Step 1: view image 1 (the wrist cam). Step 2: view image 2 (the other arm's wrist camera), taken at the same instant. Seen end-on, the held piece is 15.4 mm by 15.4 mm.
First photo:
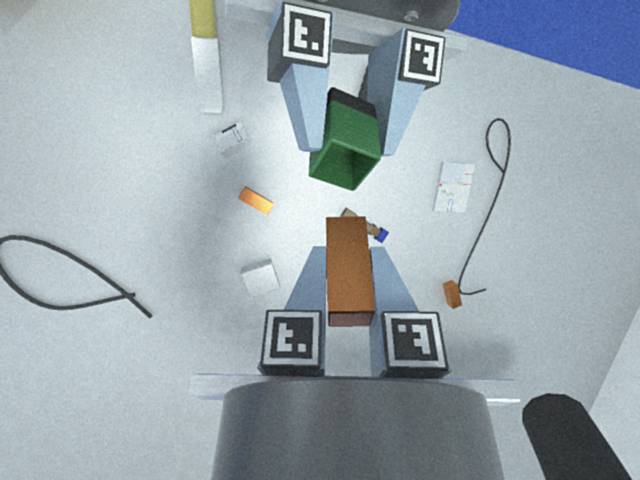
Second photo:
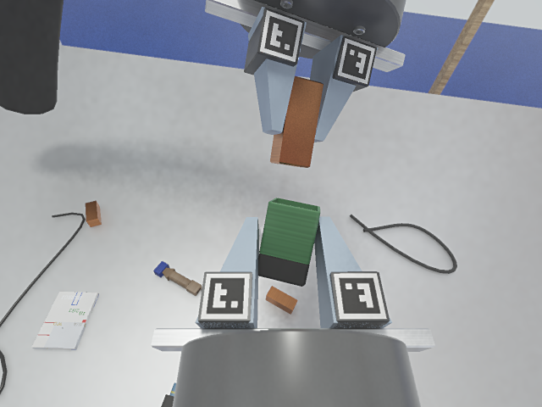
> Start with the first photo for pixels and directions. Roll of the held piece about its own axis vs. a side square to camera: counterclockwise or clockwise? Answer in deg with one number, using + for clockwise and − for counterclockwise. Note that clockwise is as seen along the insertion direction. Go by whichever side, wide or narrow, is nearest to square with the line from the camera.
4
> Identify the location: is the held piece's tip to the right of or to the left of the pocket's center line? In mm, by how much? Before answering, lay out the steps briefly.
Leading end at [344, 226], pocket at [343, 168]
Gap along the axis ≈ 16.2 mm
Pushed straight in, it lands at [344, 195]
Its miss has a component of 0.3 px right
Scale that way ≈ 2.46 px/mm
Offset = 0.3 / 2.46 = 0.1 mm
Answer: 0.1 mm right
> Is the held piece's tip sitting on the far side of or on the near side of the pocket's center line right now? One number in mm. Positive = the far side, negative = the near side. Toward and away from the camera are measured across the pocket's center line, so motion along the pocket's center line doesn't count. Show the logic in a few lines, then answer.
The first photo: leading end at [344, 226], pocket at [343, 168]
The second photo: leading end at [289, 165], pocket at [296, 204]
Let g be the gap along the axis, d the offset away from the first photo's camera, and s the offset to the right in the first photo
s ≈ 0.1 mm
In the first photo it looks 22.8 mm out along the axis: 0.71 g + 0.7 d = 22.8
In the second photo it looks 17.7 mm out along the axis: 0.99 g + 0.1 d - 0.05 s = 17.7
Solving: g = 16.3 mm, d = 16.1 mm
Answer: 16.1
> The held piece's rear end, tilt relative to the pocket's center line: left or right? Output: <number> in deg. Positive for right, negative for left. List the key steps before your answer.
Leading end at [344, 226]
30 mm back along its center line: [348, 296]
If it were straight, that would be at [346, 296]
The difference has a component of 2.9 px right
At about 2.84 px/mm, that's 2.9 / 2.84 = 1.0 mm
Its rear end leans asin(1.0 / 30) = 2° that way, so its leading end points left
Answer: 2
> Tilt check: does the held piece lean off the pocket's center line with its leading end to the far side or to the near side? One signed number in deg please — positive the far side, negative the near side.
-1
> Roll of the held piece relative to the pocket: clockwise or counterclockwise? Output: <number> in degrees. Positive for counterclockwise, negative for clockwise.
26
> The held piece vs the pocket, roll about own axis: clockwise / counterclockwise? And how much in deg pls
26° counterclockwise
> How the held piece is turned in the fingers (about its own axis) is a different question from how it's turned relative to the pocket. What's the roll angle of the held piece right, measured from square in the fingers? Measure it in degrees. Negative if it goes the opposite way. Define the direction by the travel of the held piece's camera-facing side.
0
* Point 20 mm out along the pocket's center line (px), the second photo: [305, 158]
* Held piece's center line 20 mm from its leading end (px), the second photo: [295, 123]
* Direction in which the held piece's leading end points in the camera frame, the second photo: [-0.15, 0.98, 0.12]
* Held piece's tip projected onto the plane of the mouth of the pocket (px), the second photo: [282, 198]
